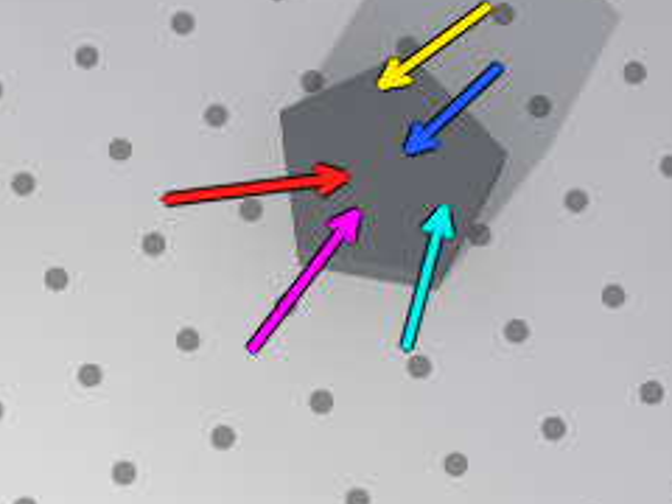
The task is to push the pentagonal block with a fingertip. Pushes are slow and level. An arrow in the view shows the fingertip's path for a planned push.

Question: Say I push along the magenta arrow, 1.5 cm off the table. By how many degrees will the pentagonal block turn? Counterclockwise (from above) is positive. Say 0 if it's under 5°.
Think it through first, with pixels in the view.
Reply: The push goes from [252, 348] to [354, 213].
In the view, it goes mostly up.
The center of mass is at [385, 176].
The push's line passes through the center of mass.
Pushing up, through the center of mass, slides it with almost no turn.
Answer: 0
